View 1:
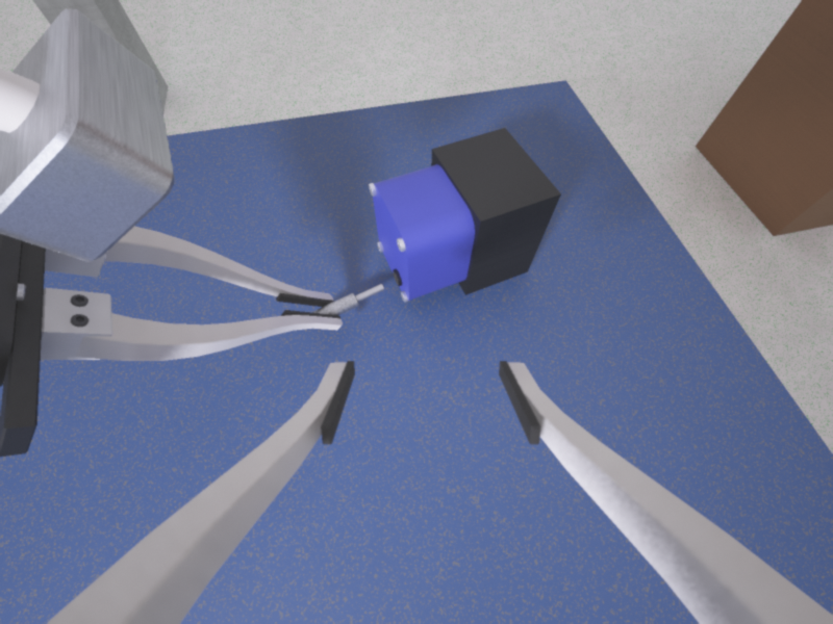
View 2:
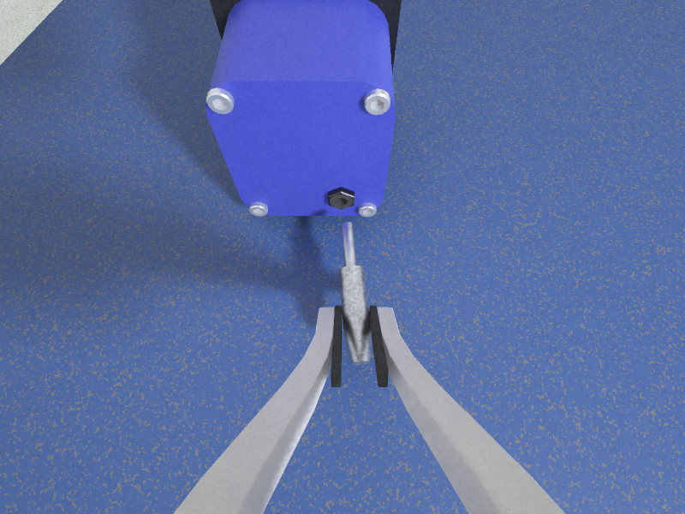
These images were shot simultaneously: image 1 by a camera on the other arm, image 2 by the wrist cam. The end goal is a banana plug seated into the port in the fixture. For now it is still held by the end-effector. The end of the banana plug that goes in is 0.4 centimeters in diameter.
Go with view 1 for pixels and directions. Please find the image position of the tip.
[383, 286]
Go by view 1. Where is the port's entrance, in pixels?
[395, 278]
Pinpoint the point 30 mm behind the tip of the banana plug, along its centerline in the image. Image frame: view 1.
[336, 308]
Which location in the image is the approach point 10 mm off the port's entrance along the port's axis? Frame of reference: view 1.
[379, 283]
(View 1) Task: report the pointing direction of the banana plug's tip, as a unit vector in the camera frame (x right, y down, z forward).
[0.88, -0.43, 0.20]
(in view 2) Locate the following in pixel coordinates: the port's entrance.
[341, 201]
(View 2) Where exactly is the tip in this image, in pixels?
[346, 223]
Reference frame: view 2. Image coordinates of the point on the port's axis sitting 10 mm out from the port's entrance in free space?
[340, 225]
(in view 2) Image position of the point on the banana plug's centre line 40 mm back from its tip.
[358, 337]
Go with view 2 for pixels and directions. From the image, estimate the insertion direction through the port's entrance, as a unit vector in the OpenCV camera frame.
[0.01, -0.89, 0.46]
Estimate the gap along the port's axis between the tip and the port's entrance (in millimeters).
8.4 mm
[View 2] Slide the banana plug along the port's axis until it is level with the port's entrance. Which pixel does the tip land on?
[346, 203]
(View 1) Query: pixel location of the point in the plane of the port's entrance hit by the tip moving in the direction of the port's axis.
[396, 281]
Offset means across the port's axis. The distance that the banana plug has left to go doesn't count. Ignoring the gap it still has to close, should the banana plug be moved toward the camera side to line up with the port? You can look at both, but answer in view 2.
Yes
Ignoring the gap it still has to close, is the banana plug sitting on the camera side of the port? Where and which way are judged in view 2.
No
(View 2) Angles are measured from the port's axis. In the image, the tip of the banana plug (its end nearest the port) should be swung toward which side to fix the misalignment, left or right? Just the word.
right
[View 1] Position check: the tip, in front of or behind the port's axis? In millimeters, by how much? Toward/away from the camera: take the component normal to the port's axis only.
In front, 0.1 mm
